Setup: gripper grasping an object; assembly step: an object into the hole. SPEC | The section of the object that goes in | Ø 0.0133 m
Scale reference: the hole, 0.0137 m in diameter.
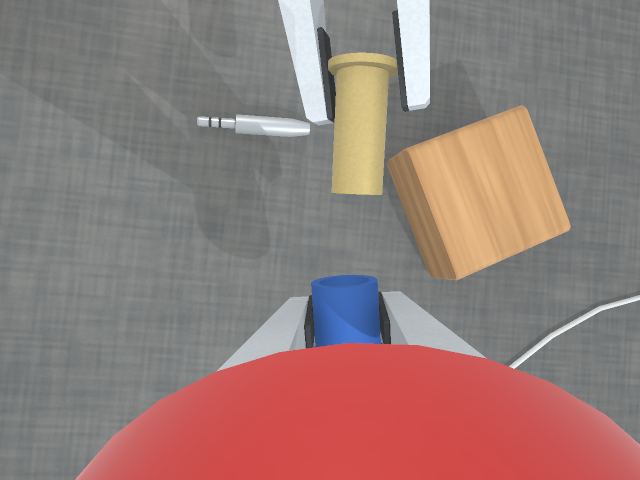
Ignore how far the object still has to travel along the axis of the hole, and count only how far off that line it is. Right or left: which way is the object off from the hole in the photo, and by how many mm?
Right, 4.7 mm

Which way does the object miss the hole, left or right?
right

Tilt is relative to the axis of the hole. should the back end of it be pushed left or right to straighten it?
left

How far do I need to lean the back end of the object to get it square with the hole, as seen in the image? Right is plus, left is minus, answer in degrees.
-6°

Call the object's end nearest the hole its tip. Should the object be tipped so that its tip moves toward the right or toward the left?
Its tip should move toward the right.
